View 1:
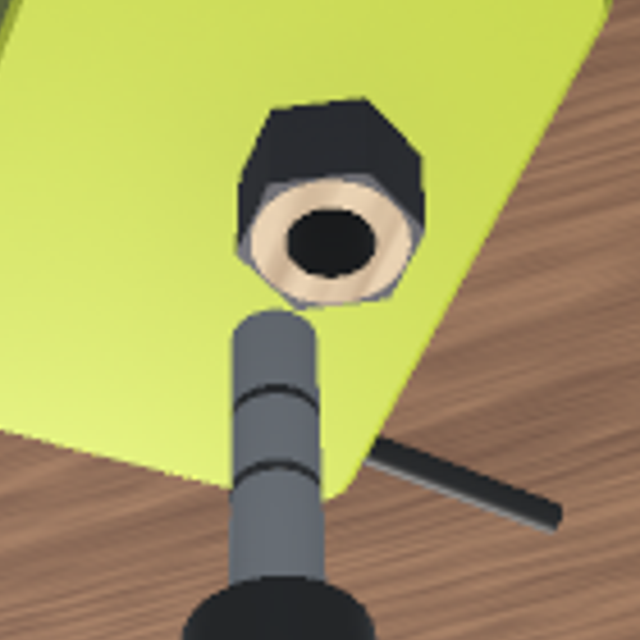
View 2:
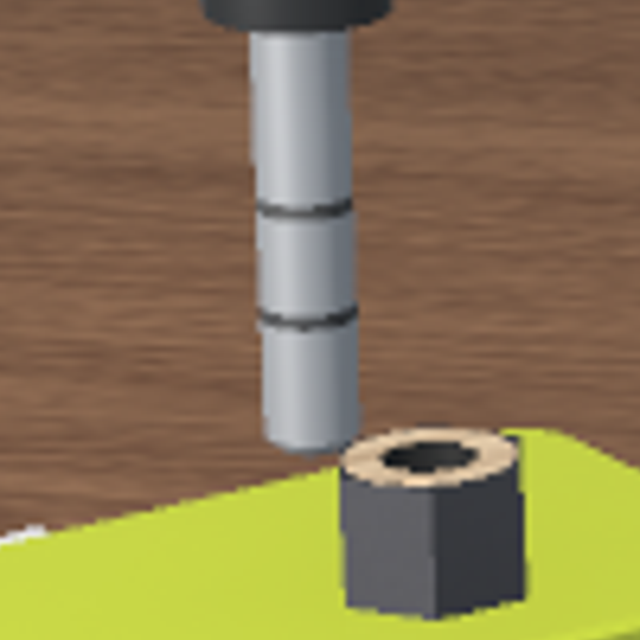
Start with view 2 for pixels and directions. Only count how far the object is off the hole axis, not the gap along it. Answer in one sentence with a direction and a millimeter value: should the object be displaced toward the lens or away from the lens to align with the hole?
It should be displaced 2.6 mm away from the lens.

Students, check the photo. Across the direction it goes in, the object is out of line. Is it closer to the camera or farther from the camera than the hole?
Closer

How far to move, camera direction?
2.6 mm away from the camera.

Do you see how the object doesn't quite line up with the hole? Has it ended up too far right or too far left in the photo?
It's ended up too far left.
